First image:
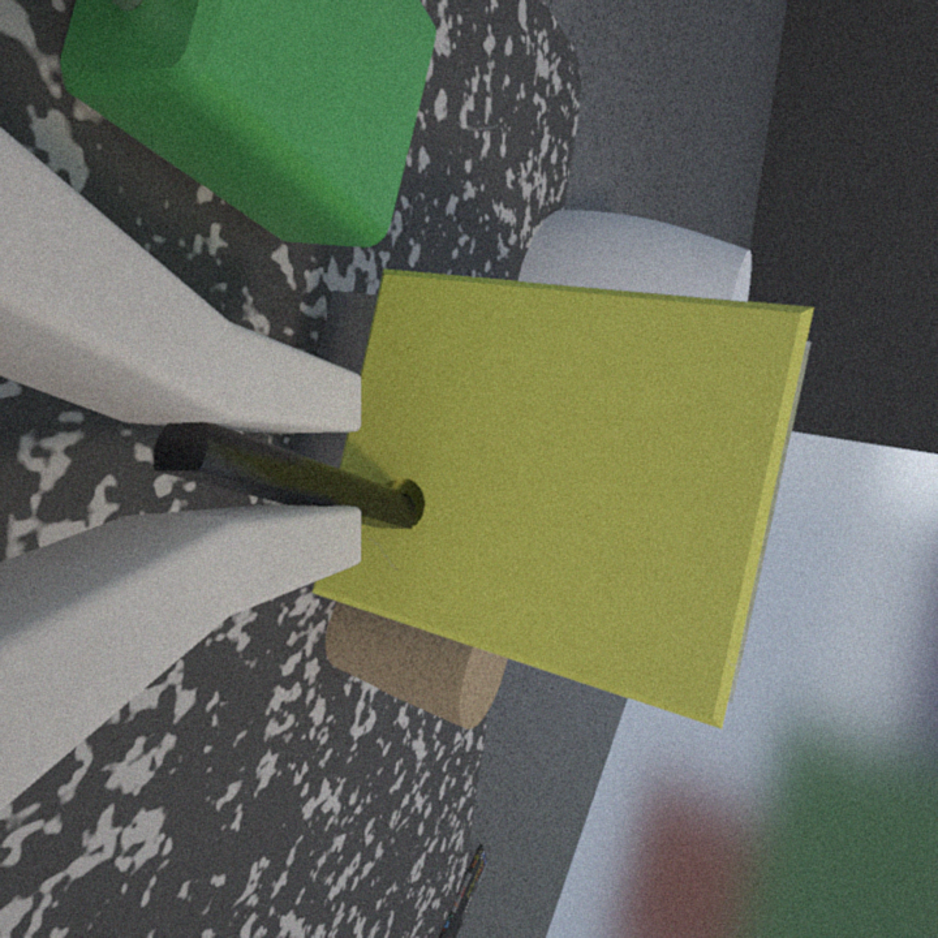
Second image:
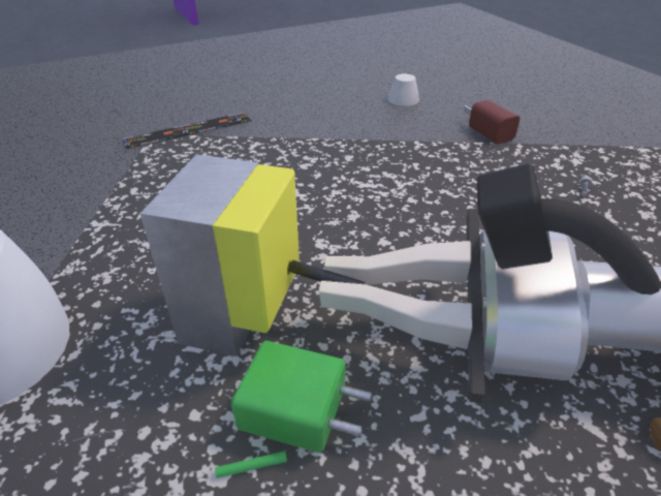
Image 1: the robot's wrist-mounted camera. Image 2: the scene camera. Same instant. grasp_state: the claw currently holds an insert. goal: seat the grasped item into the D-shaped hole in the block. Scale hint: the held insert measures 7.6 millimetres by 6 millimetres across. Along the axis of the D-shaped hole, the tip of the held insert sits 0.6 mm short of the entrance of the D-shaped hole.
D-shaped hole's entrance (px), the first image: [400, 504]
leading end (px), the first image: [395, 514]
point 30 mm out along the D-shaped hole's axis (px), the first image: [276, 492]
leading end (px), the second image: [291, 265]
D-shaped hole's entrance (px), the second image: [289, 267]
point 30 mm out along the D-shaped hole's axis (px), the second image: [342, 276]
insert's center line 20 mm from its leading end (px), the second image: [324, 276]
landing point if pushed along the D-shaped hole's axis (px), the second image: [290, 265]
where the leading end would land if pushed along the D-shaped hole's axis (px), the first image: [397, 515]
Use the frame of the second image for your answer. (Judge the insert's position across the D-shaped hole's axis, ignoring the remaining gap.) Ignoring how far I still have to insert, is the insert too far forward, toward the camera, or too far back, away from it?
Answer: It's too far back.
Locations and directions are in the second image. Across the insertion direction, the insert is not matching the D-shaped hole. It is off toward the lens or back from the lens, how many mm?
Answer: Back from the lens, 1.4 mm.
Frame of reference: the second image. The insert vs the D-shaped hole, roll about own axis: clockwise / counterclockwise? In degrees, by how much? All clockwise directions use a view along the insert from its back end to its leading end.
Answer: 11° counterclockwise
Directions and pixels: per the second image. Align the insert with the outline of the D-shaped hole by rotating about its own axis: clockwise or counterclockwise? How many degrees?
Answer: 11° clockwise
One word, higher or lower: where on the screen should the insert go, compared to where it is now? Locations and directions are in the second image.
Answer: lower
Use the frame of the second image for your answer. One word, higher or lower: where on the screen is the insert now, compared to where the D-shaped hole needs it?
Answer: higher
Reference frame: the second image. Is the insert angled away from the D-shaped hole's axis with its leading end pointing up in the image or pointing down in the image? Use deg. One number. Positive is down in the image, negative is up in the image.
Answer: -7
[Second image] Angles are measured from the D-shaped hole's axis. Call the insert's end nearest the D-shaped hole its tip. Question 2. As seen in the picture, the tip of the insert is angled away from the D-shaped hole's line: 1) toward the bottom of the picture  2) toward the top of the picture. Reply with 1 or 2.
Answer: 2
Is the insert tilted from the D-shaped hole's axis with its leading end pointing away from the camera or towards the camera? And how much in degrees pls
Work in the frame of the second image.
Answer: 2° away
